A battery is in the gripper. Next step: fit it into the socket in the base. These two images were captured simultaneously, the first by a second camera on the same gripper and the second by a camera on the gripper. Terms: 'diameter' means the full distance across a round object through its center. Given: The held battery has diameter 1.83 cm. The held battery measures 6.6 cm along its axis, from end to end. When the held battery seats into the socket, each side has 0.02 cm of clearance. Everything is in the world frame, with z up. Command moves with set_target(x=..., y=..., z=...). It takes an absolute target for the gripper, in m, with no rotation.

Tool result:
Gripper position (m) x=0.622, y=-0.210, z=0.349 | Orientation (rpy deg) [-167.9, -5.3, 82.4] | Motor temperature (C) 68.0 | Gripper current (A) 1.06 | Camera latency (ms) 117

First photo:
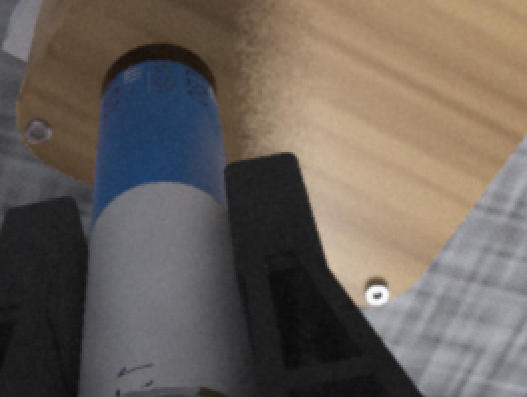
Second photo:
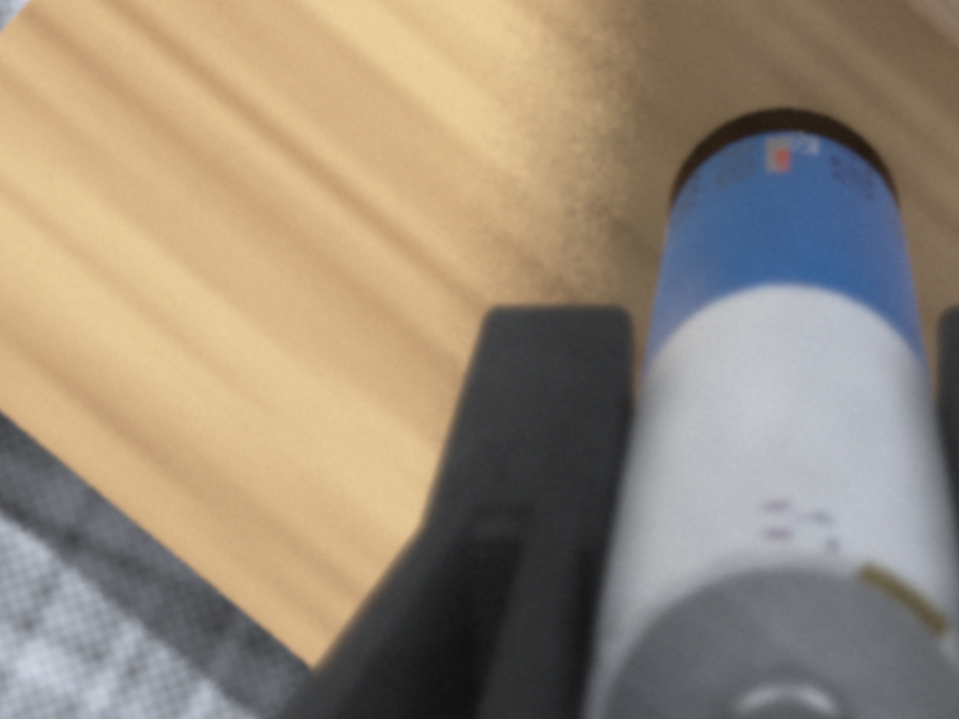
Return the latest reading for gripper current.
1.06 A
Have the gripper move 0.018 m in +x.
set_target(x=0.640, y=-0.210, z=0.349)
